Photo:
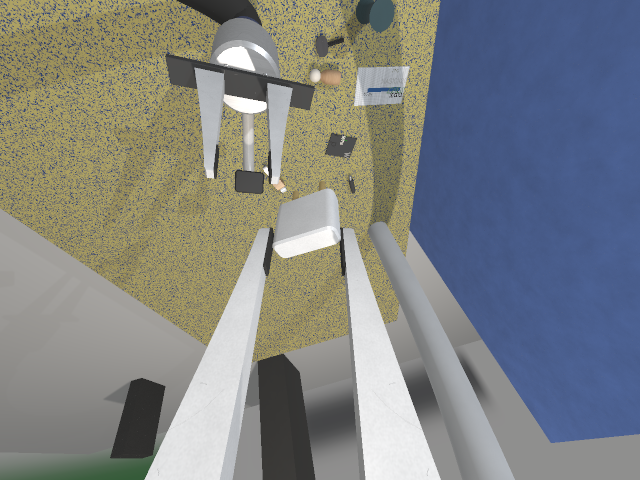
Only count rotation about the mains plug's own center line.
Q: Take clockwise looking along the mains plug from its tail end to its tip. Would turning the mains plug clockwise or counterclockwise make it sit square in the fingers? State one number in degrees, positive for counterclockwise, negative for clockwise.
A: -23.1
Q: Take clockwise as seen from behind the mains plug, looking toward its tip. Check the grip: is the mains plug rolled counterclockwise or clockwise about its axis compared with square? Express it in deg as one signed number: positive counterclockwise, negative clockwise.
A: 23.1
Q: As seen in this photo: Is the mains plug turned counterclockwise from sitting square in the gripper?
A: Yes
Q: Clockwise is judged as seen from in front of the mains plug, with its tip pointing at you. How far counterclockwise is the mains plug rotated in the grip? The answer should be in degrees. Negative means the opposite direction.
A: -23.1
